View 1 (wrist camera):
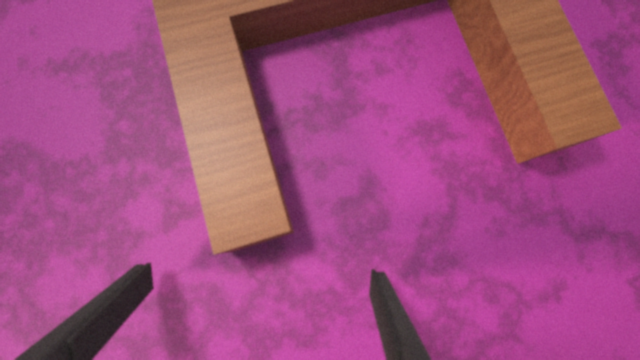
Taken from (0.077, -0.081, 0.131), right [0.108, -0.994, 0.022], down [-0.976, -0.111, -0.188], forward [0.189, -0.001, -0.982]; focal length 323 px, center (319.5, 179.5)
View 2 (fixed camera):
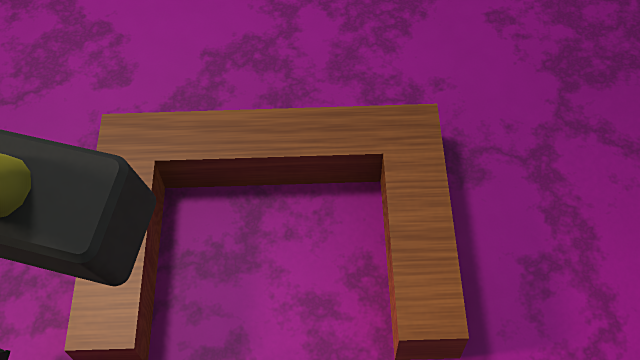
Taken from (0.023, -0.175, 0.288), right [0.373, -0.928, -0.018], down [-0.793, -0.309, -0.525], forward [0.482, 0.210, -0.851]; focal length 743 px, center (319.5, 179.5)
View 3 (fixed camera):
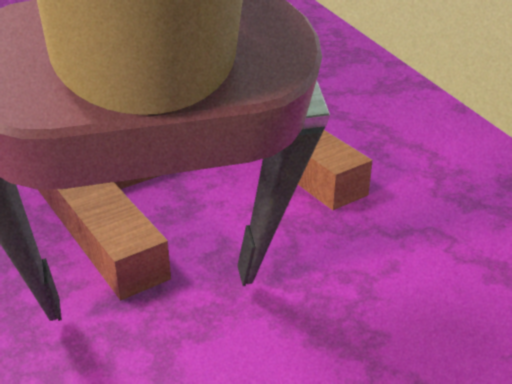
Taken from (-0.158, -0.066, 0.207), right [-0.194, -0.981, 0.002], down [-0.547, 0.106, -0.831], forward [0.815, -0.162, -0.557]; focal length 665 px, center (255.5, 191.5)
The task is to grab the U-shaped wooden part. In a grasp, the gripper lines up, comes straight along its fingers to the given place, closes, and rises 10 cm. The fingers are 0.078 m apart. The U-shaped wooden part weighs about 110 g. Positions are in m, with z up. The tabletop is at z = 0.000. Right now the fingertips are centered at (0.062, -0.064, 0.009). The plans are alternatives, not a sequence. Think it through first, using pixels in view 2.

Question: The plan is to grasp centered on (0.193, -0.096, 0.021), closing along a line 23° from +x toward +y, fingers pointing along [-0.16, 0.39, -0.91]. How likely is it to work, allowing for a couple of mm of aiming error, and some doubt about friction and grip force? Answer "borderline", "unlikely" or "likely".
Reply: Open fingertips: (307, 67) and (308, 213)
Their height above the table: 0.021 m
Way in: clear.
The fingers overlap it by 0.005 m from their tips.
Width at the pads: 0.025 m
Once gripped, the pads press on it head-on.
Weight: about 110 g
Center of mass: (270, 202)
The pads can hold that.
Answer: likely

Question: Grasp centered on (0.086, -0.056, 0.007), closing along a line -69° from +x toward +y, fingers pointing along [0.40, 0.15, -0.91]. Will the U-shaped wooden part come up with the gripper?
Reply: Open fingertips: (16, 330) and (211, 334)
Their height above the table: 0.007 m
Way in: clear.
The fingers overlap it by 0.020 m from their tips.
Width at the pads: 0.026 m
Once gripped, the pads press on it head-on.
Weight: about 110 g
Center of mass: (270, 202)
The pads can hold that.
Answer: Yes.

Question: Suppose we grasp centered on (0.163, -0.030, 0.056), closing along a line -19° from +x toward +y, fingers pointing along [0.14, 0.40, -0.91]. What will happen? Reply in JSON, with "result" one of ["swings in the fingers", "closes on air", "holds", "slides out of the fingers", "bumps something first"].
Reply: Open fingertips: (44, 155) and (193, 37)
Their height above the table: 0.056 m
Way in: clear.
Between the pads: nothing. They close 0.034 m short of it.
Answer: {"result": "closes on air"}

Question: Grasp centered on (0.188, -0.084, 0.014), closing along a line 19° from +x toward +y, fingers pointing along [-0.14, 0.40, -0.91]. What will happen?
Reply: Open fingertips: (272, 222) and (285, 77)
Their height above the table: 0.014 m
Way in: clear.
The fingers overlap it by 0.012 m from their tips.
Width at the pads: 0.026 m
Once gripped, the pads press on it head-on.
Weight: about 110 g
Center of mass: (270, 202)
The pads can hold that.
Answer: It's held firmly, and lifts cleanly.

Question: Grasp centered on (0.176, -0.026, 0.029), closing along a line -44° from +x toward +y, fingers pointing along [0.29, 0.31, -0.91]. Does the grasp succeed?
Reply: Open fingertips: (57, 139) and (227, 78)
Their height above the table: 0.029 m
Way in: clear.
Between the pads: nothing. They close 0.004 m short of it.
Answer: No
